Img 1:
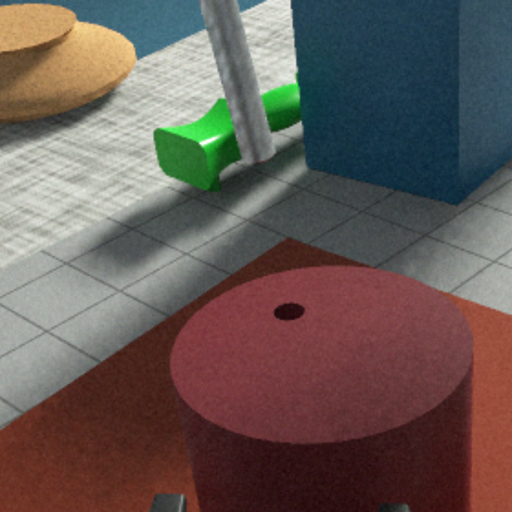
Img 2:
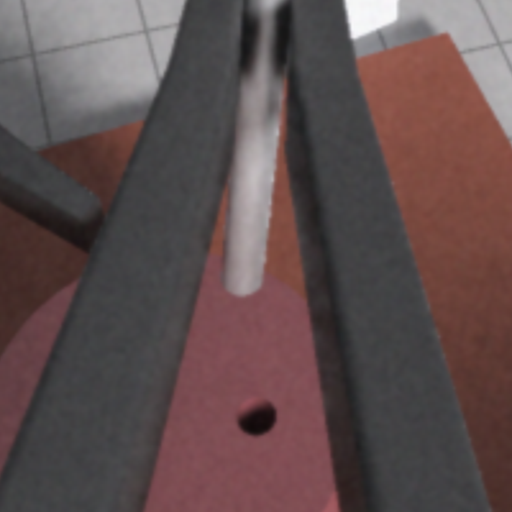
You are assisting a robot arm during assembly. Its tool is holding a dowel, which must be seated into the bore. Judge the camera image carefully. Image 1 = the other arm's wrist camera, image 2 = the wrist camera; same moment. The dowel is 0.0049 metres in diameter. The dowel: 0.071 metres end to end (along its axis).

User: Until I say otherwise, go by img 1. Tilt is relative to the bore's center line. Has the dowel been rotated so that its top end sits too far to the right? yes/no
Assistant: no
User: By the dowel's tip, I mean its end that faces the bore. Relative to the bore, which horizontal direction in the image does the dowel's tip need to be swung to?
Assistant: Left
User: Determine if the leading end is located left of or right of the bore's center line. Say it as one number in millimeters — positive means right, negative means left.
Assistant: -1.8
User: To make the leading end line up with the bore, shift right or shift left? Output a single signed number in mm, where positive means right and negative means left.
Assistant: 1.8
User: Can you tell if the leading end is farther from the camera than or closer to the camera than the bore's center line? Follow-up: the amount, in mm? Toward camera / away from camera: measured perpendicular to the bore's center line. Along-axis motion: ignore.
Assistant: closer, 2.4 mm
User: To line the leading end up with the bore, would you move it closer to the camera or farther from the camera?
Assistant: farther
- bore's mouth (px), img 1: (289,311)
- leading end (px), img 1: (259,156)
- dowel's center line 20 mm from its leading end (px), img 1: (222,18)
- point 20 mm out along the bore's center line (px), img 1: (276,201)
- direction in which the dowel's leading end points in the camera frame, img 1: [0.18, 0.75, 0.64]
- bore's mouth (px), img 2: (256,416)
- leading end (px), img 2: (241,279)
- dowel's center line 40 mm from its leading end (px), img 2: (265,31)
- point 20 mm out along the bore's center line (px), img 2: (254,337)
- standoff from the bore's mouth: 28.7 mm
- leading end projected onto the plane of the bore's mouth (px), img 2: (246,397)
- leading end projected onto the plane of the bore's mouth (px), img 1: (279,321)
